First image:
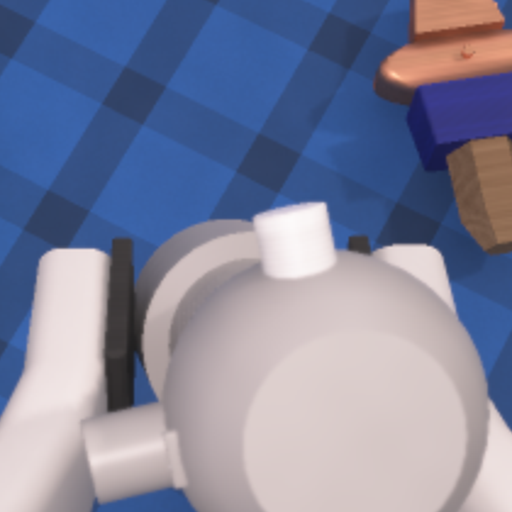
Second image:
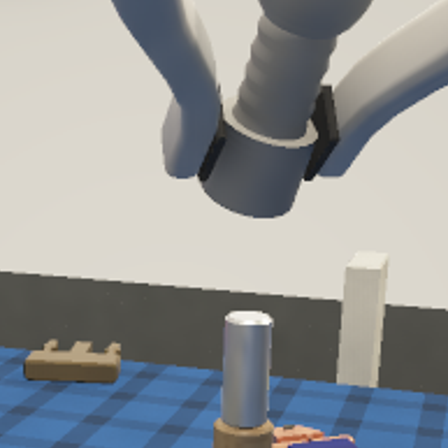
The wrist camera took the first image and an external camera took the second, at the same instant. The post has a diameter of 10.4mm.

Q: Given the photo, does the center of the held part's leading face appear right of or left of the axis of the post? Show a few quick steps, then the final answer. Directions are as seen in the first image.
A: Lower end at (226, 316), post at (236, 378)
Gap along the axis ≈ 26.6 mm
Pushed straight on, it lands at (221, 379)
Its miss has a component of 14.9 px left
Scale that way ≈ 8.11 px/mm
Offset = 14.9 / 8.11 = 1.8 mm
Final answer: left
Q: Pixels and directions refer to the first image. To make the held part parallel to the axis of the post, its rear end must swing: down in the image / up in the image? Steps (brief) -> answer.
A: Lower end at (226, 316)
50 mm back along its center line: (336, 423)
If it were straight, that would be at (241, 97)
The difference has a component of 300.7 px down in the image
At about 14.17 px/mm, that's 300.7 / 14.17 = 21.2 mm
Its rear end leans asin(21.2 / 50) = 25° that way, so its lower end points up in the image
Final answer: up
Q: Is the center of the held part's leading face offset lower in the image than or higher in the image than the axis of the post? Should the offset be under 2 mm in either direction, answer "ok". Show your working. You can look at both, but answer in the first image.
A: Lower end at (226, 316), post at (236, 378)
Gap along the axis ≈ 26.6 mm
Pushed straight on, it lands at (221, 379)
Its miss has a component of 0.6 px down in the image
Scale that way ≈ 7.87 px/mm
Offset = 0.6 / 7.87 = 0.1 mm
Final answer: ok
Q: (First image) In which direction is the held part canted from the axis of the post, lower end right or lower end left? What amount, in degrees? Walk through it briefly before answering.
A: Lower end at (226, 316)
50 mm back along its center line: (336, 423)
If it were straight, that would be at (241, 97)
The difference has a component of 93.1 px right
At about 15.02 px/mm, that's 93.1 / 15.02 = 6.2 mm
Its rear end leans asin(6.2 / 50) = 7° that way, so its lower end points left
Final answer: 7 degrees left
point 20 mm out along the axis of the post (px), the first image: (241, 333)
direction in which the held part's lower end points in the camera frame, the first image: [-0.11, -0.15, 0.98]
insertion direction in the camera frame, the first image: [0.01, 0.28, 0.96]
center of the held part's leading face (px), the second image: (246, 191)
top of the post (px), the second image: (248, 315)
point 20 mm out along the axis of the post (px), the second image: (253, 223)
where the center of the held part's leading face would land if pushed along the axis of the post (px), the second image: (240, 315)
